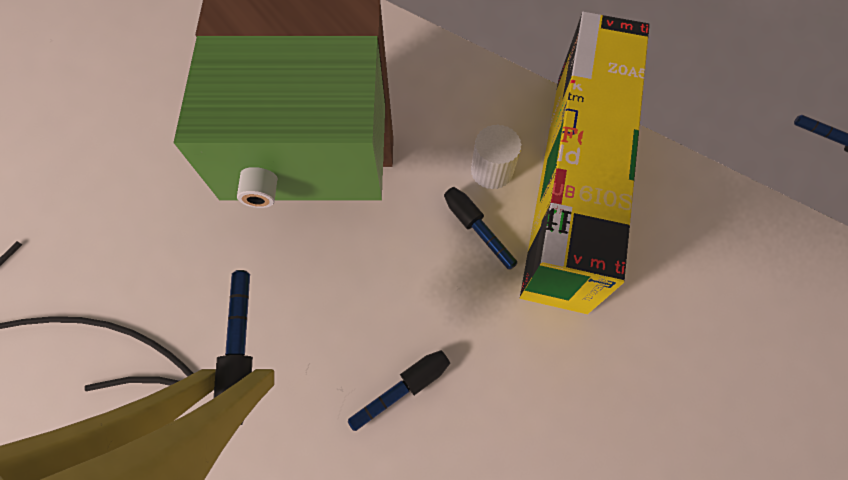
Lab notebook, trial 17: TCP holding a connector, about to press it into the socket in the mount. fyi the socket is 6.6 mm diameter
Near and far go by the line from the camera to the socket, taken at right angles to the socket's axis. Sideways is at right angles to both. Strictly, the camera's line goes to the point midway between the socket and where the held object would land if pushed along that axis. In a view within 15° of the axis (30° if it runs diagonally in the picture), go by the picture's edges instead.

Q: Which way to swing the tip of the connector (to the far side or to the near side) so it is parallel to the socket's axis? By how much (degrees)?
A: Far side, 2 deg

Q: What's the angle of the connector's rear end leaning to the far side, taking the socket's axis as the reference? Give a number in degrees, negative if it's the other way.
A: 2

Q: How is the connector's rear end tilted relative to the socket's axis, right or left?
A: Right

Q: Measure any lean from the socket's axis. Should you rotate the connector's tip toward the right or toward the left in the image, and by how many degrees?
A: Toward the right, 4°

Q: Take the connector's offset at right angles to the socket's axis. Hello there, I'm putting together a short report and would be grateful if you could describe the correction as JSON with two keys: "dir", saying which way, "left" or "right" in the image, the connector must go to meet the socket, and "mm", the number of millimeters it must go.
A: {"dir": "right", "mm": 1.5}

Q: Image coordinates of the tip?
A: [241, 271]

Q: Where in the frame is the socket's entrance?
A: [255, 200]

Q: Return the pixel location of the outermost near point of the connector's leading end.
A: [241, 269]

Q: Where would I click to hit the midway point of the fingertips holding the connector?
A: [239, 376]

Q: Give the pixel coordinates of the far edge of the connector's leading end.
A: [240, 273]

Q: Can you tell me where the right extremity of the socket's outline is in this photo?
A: [264, 201]

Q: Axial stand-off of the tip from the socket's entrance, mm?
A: 27.5 mm

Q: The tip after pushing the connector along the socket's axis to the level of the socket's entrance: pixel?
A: [251, 202]

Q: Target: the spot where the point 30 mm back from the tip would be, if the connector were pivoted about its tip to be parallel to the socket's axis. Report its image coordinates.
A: [228, 356]

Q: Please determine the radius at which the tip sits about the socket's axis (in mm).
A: 2.7 mm

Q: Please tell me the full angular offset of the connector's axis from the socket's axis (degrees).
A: 4 deg
